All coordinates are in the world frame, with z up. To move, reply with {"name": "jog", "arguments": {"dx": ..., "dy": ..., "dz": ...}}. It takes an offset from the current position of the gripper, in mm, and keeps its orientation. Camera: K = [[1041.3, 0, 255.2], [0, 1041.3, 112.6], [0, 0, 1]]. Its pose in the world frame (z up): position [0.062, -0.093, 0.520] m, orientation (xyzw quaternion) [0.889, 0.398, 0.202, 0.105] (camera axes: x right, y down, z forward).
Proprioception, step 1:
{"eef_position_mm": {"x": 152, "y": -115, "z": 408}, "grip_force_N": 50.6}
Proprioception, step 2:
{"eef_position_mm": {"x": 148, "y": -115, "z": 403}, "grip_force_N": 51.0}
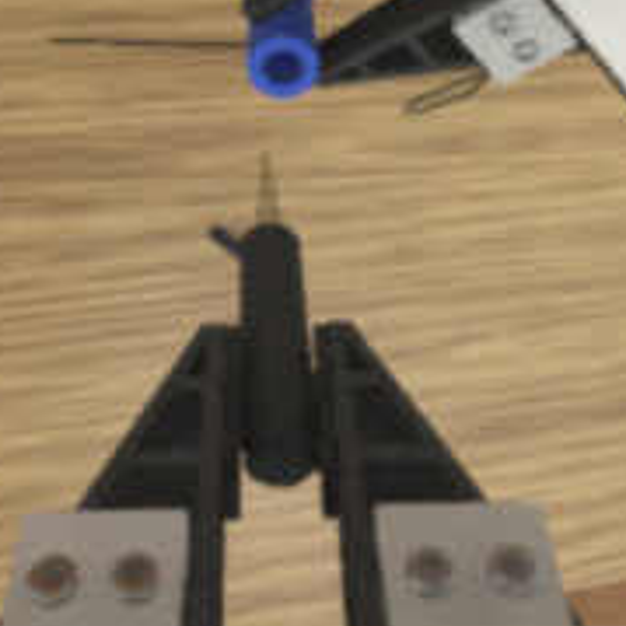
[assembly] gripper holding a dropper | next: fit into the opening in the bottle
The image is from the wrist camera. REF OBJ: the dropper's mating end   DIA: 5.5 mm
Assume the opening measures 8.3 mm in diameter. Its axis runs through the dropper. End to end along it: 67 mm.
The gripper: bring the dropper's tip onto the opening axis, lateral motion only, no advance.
{"name": "jog", "arguments": {"dx": 2, "dy": 3, "dz": 1}}
